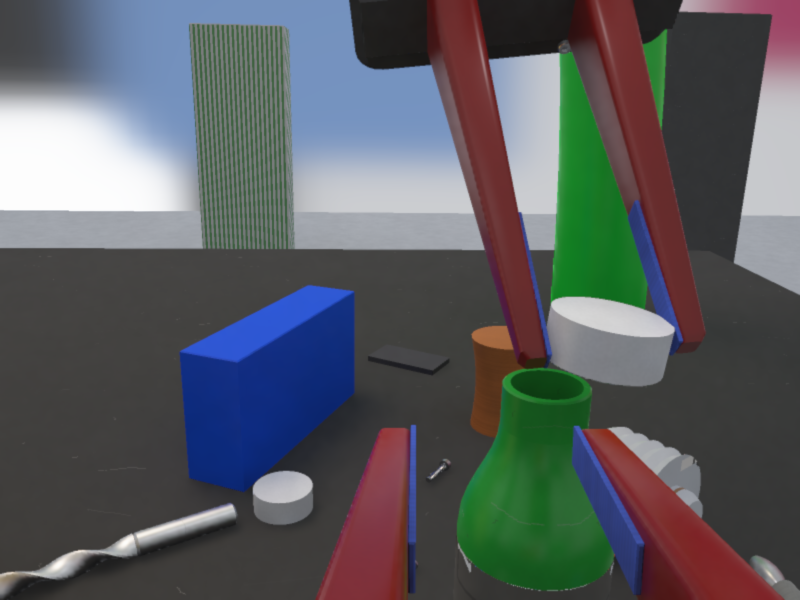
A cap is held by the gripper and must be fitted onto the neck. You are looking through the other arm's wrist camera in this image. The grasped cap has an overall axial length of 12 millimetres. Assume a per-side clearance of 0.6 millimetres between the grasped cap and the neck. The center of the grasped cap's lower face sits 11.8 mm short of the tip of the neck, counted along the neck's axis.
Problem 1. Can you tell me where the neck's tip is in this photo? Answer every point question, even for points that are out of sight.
[546, 384]

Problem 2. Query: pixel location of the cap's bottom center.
[601, 362]

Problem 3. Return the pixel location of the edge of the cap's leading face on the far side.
[600, 344]

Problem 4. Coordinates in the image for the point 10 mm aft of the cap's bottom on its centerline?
[610, 322]

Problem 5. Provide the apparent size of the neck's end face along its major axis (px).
86

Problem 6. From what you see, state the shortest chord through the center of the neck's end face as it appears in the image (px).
33

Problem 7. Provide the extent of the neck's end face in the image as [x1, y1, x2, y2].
[504, 367, 590, 402]

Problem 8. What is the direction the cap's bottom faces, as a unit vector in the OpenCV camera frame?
[-0.13, 0.95, 0.27]

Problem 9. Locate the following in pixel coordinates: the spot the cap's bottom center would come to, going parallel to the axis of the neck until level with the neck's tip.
[596, 408]

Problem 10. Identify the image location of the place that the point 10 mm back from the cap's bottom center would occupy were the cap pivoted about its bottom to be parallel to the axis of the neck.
[605, 321]

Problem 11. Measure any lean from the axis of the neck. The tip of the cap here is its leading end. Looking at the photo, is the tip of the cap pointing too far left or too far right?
It's pointing too far left.

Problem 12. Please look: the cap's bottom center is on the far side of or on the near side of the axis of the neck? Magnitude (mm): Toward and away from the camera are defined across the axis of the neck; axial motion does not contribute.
10.7 mm to the near side

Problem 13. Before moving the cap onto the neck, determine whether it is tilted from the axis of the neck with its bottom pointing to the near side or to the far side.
near side

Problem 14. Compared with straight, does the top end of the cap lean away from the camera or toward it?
away
